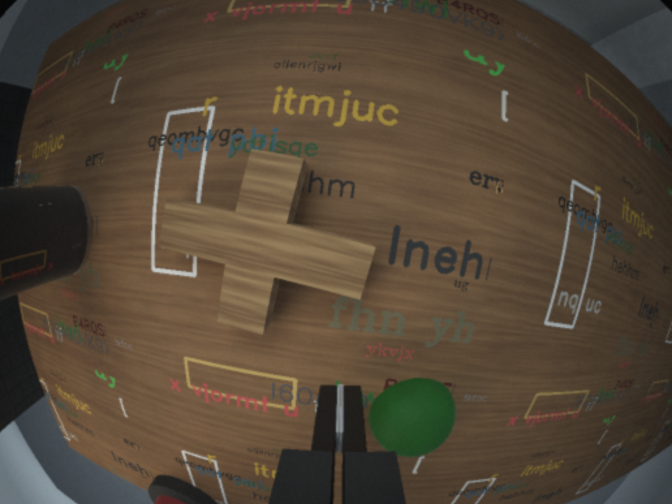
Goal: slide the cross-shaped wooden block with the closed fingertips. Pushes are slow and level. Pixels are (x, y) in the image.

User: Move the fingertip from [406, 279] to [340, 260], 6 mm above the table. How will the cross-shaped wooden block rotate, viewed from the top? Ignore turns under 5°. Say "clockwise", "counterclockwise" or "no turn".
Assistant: no turn
